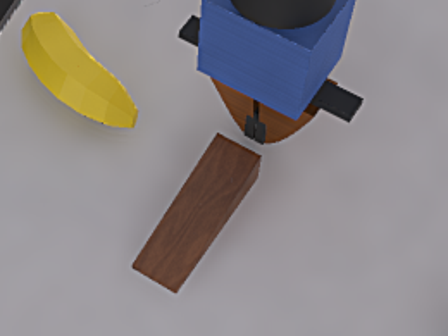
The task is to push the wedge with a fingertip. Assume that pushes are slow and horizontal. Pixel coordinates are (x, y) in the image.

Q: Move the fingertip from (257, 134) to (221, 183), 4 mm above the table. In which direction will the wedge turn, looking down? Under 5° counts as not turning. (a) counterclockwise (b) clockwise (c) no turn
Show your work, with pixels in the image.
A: In the image, it goes mostly down.
The center of mass is at (207, 200).
The push's line passes through the center of mass.
Pushing down, through the center of mass, slides it with almost no turn.
Answer: c
